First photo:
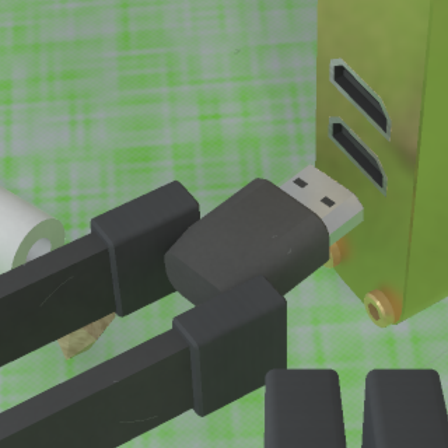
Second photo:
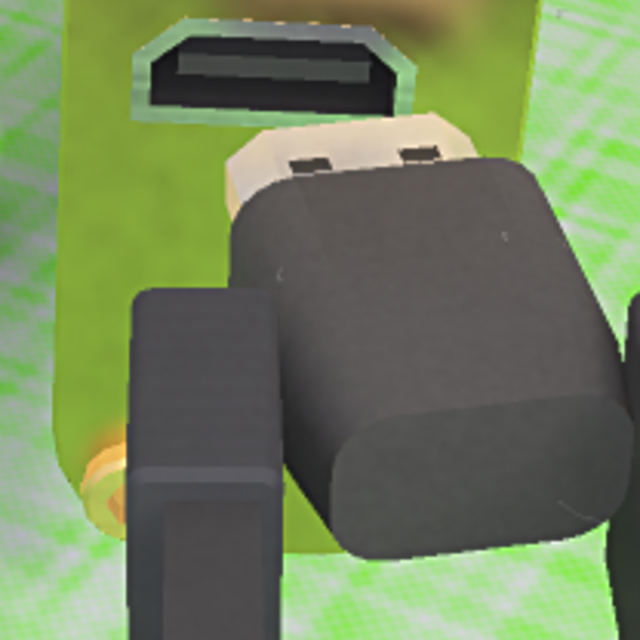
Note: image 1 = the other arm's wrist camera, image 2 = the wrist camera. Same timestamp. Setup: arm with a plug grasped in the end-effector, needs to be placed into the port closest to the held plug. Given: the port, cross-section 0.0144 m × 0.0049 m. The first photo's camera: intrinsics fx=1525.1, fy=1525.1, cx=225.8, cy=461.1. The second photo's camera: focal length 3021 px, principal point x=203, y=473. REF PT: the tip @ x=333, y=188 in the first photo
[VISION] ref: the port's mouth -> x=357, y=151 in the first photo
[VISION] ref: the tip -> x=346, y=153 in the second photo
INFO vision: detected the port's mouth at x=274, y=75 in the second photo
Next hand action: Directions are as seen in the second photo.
Swing the plug's back end 11 deg to the left, pivoting on its tip. Roll it 3 deg clockwise, as seen from its back end. Move the plug 3.9 mm to the left and 0.8 mm nearer to the camera. Then slide it straight in.
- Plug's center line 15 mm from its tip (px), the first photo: x=266, y=238
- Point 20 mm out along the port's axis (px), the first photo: x=255, y=204
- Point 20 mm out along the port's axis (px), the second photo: x=280, y=269
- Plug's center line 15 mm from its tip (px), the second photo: x=410, y=305
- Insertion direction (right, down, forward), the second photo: [0.00, -0.62, 0.79]
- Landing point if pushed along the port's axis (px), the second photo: x=342, y=83
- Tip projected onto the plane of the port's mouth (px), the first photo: x=371, y=168
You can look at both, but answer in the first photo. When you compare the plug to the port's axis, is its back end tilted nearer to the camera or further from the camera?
Nearer
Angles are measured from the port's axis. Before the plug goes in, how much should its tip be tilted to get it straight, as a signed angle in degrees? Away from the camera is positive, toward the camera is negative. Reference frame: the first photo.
-7°
